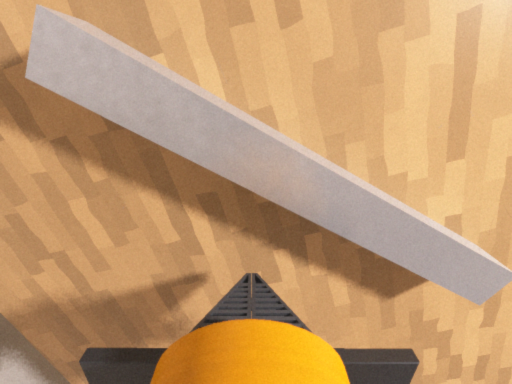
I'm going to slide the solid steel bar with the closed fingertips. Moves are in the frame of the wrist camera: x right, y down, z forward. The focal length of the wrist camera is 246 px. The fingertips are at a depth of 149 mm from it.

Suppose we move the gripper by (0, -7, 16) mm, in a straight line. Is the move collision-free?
Yes
